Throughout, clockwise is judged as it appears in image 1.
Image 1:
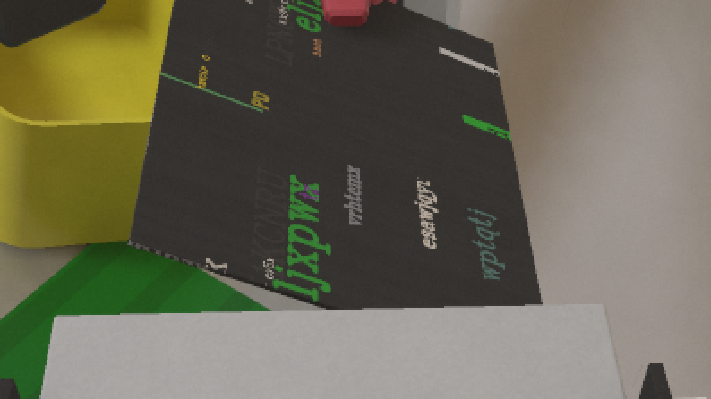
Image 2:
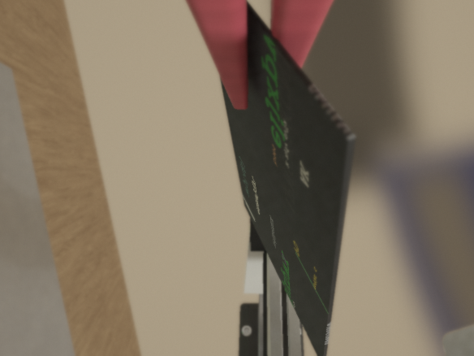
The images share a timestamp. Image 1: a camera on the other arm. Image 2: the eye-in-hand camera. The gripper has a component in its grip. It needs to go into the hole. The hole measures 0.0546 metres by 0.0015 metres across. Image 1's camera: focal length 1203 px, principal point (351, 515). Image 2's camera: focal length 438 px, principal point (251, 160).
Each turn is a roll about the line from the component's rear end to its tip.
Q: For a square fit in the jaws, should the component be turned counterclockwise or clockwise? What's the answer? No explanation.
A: Counterclockwise
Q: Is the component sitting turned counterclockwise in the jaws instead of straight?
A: No
